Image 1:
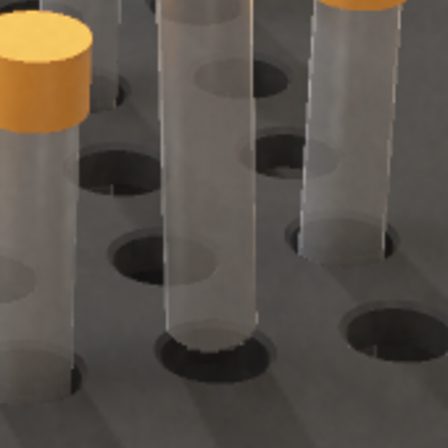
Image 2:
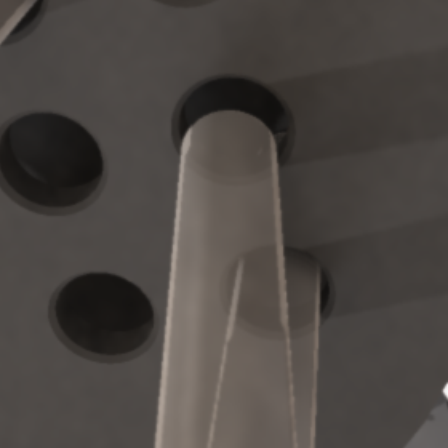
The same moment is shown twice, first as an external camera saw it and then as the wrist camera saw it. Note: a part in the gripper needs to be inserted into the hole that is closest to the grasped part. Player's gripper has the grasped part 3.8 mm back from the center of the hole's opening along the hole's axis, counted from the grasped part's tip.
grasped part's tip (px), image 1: (211, 328)
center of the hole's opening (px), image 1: (215, 350)
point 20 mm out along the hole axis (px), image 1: (221, 234)
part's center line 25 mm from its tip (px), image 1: (208, 190)
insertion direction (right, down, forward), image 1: [-0.05, 0.91, 0.41]
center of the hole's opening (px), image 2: (232, 131)
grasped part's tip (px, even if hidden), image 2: (229, 148)
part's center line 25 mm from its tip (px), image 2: (227, 253)
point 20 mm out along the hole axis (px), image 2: (217, 200)
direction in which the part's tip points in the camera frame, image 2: [0.00, -0.47, 0.88]
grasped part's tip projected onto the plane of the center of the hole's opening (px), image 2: (231, 136)
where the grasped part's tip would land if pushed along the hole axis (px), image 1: (210, 350)
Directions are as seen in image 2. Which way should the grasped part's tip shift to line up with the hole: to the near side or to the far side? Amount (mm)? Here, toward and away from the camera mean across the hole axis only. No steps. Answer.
1 mm to the near side
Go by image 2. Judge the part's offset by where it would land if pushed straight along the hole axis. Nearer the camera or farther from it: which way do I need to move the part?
Nearer the camera.
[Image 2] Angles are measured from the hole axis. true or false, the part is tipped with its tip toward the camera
true
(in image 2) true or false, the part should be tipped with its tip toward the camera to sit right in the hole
false
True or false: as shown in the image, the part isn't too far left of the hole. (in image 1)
False
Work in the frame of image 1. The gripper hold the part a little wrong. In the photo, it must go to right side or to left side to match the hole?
Right side
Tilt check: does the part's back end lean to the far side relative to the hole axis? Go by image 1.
no
